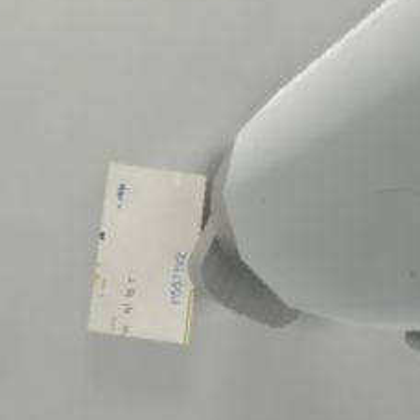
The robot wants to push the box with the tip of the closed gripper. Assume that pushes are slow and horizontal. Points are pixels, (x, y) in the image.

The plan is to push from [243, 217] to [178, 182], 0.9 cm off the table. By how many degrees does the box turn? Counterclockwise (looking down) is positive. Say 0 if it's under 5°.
20
